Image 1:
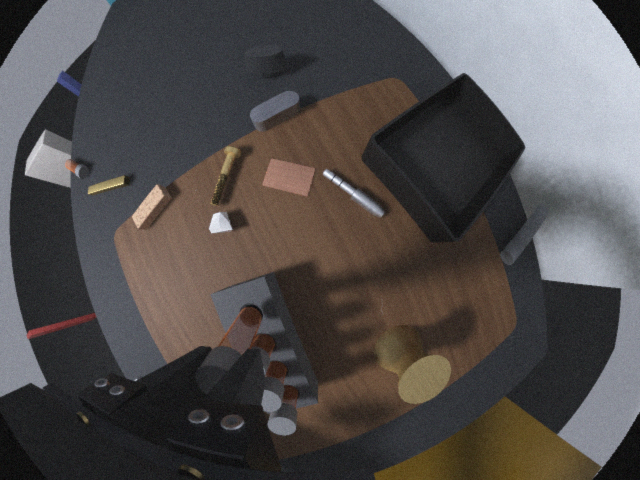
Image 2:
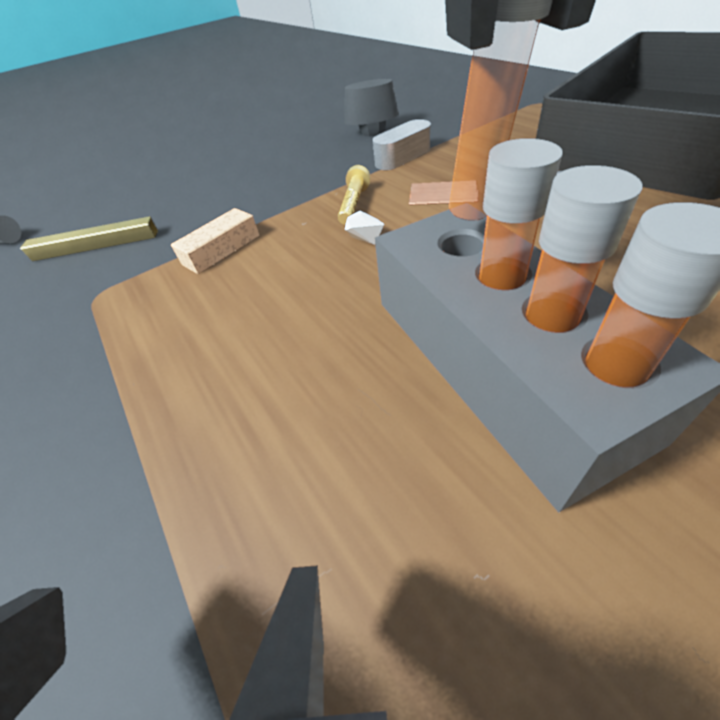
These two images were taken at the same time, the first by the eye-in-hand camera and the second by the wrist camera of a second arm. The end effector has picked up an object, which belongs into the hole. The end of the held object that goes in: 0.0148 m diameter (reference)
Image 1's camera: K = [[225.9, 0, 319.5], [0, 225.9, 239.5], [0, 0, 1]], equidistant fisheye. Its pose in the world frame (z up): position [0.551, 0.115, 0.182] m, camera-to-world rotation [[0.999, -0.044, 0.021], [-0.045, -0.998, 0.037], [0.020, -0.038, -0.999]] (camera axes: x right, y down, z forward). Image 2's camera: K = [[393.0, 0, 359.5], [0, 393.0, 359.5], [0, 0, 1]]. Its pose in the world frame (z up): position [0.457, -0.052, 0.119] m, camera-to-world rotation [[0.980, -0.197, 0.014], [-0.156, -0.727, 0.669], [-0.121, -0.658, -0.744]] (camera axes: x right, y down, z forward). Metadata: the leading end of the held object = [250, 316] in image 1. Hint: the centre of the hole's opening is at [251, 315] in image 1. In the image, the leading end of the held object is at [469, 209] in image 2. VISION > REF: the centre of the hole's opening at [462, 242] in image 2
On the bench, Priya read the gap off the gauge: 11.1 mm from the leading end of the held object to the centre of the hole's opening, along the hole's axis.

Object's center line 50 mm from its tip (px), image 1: [229, 359]
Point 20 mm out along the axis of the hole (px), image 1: [243, 324]
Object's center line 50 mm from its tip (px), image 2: [506, 29]
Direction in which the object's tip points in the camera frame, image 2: [0.04, 0.59, 0.81]
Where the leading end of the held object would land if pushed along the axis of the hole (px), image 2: [467, 237]
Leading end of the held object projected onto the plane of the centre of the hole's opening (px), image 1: [255, 312]
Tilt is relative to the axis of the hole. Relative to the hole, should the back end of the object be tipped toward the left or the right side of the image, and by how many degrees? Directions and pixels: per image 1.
Toward the left side, 4 degrees
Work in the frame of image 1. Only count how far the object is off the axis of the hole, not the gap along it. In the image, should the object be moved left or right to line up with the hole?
Left
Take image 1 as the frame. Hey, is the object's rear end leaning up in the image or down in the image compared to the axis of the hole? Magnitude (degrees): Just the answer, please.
Down, 6°
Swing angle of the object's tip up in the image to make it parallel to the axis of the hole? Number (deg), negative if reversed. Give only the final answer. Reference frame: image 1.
-6
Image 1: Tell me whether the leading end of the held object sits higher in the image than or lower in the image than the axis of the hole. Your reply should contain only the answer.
Higher
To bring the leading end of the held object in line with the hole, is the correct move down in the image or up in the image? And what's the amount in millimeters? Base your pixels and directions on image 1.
Down, 2.4 mm
